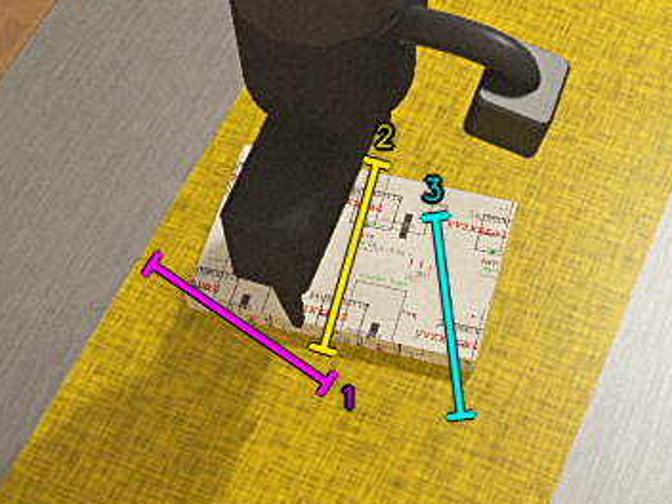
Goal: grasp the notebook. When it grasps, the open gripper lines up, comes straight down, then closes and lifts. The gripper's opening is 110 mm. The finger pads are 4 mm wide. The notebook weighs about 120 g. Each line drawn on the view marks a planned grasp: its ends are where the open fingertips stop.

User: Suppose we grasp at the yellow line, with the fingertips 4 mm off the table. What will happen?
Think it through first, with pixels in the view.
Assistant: Open fingertips: (323, 349) and (376, 162)
Way in: clear.
The fingers overlap it by 8 mm from their tips.
Width at the pads: 90 mm
Once gripped, the pads press on it head-on.
Weight: about 120 g
Center of mass: (355, 254), 4 mm horizontally from the middle of where it's gripped
The pads can hold that.
Answer: It's held firmly, and lifts cleanly.
